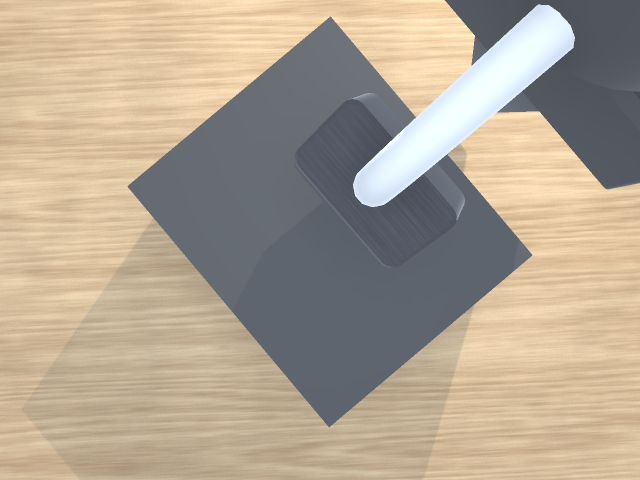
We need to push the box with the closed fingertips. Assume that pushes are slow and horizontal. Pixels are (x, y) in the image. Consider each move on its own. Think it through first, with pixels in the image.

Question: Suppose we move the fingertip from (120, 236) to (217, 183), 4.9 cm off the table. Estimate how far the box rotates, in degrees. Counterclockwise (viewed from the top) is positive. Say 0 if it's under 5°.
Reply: Center of mass: (328, 223)
Looking along the push, its line passes 4.0 cm left of the center of mass.
Pushing on the left turns it clockwise.
Answer: -12

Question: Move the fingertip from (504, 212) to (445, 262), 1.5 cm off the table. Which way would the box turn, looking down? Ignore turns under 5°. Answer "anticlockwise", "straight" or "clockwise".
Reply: Center of mass: (328, 223)
Looking along the push, its line passes 5.4 cm left of the center of mass.
Pushing on the left turns it clockwise.
Answer: clockwise

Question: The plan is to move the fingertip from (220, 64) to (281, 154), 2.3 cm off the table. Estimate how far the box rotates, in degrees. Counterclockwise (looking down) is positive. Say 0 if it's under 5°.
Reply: Center of mass: (328, 223)
The line of the push goes through the center of mass.
That leaves almost no lever to turn it.
Answer: 0
